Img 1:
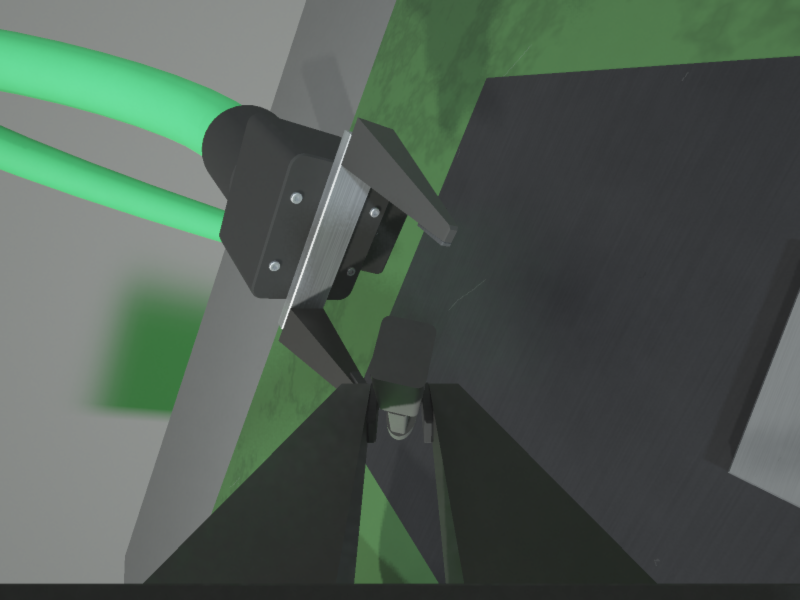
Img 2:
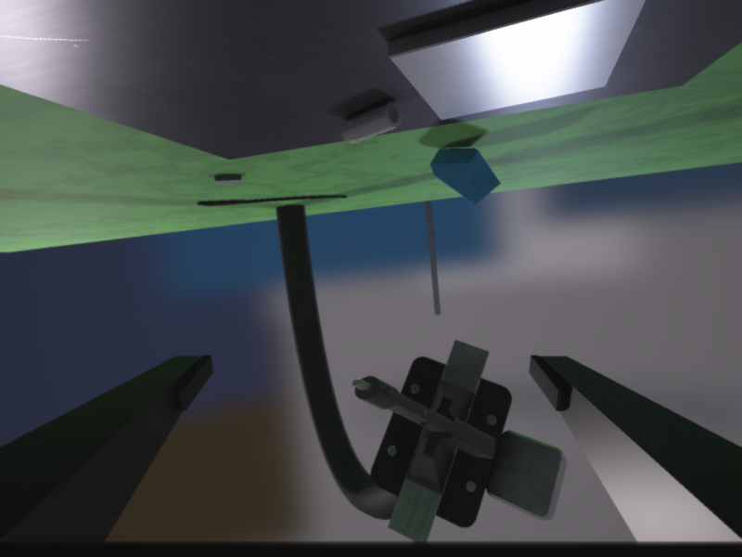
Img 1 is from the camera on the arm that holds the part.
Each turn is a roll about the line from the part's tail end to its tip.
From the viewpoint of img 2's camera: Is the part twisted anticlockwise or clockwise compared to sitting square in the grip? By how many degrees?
anticlockwise, 12.8°
